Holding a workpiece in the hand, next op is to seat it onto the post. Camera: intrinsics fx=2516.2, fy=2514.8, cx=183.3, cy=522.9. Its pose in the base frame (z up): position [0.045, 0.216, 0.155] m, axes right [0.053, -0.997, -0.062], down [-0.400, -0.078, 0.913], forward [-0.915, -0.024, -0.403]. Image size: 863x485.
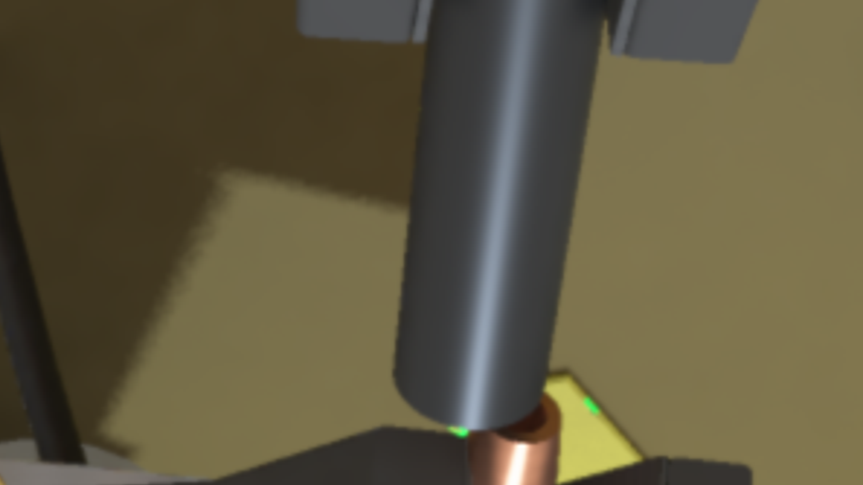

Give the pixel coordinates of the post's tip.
(521, 413)
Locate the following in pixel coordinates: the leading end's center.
(468, 380)
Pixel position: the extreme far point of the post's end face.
(528, 384)
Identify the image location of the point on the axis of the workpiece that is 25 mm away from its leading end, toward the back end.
(515, 19)
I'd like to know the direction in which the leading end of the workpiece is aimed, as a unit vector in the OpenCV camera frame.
[-0.01, 0.69, 0.73]
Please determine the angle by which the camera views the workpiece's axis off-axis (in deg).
47°
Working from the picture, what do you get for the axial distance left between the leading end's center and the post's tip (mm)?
2.0 mm
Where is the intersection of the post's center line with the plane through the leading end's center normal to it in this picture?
(527, 390)
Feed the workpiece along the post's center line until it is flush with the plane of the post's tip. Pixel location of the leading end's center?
(463, 402)
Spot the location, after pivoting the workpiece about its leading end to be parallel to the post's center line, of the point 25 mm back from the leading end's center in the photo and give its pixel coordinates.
(546, 47)
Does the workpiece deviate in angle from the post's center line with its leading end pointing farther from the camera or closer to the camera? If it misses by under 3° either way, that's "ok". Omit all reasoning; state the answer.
Closer
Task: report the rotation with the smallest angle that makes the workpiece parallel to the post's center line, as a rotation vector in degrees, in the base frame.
[-1, -5, -3]
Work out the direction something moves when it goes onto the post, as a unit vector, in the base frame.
[-0.97, 0.00, 0.26]
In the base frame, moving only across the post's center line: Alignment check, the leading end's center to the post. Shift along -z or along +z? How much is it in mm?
+z, 0.5 mm
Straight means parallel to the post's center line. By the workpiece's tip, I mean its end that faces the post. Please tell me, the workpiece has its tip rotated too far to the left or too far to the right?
Too far to the right.
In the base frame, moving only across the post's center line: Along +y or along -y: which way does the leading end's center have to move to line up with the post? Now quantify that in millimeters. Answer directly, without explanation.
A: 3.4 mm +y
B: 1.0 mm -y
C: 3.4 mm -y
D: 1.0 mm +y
C
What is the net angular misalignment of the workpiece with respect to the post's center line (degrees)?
6°
